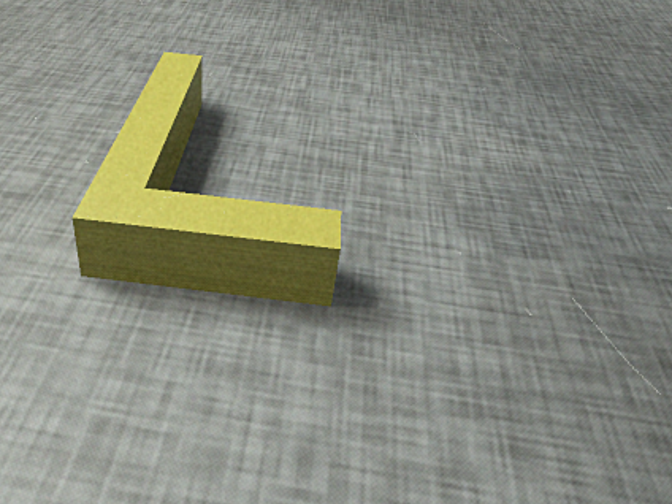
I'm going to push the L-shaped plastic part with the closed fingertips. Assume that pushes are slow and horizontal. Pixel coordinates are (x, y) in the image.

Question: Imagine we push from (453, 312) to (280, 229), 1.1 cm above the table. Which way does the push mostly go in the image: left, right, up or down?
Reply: left

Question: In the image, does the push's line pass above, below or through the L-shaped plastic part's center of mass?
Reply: Through it

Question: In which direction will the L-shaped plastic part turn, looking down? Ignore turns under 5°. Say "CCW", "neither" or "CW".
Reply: neither
